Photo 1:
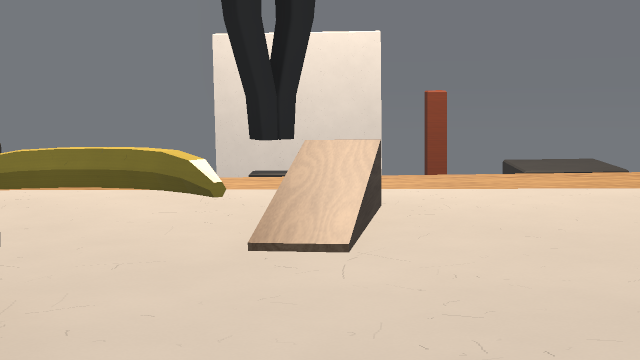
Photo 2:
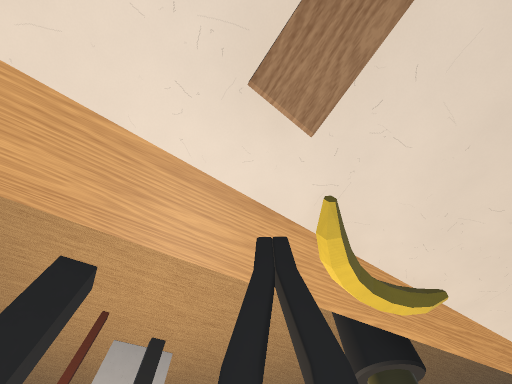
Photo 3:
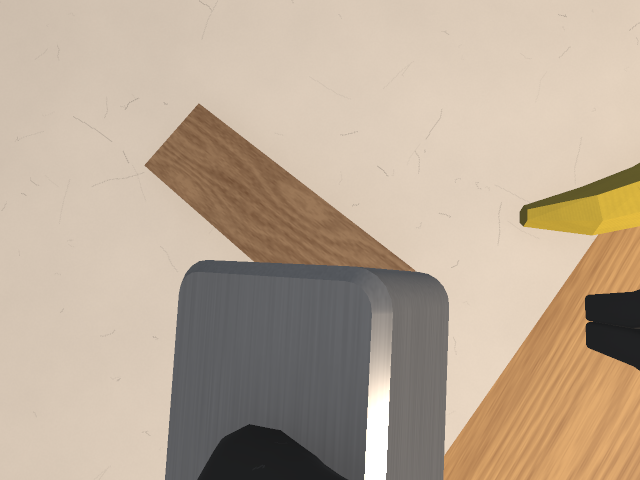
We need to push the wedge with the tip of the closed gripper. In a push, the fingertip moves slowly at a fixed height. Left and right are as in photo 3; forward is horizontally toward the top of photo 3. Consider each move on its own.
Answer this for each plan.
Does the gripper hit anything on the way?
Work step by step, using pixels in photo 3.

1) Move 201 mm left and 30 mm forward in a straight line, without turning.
Path of the gripper's tip: (611, 322) to (77, 243)
Height above the table: 28 mm to 28 mm
After 66 mm, a finger hits the wedge at (415, 270).
Answer: Yes.

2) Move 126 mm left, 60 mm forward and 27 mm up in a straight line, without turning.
Path of the gripper's tip: (611, 322) to (266, 145)
Height above the table: 28 mm to 55 mm
Nothing is in the way.
Answer: No.

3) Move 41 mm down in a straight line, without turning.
Path of the gripper's tip: (611, 322) to (555, 312)
Height above the table: 28 mm to -14 mm
After 28 mm, a finger hits the table at (588, 315).
Answer: Yes.
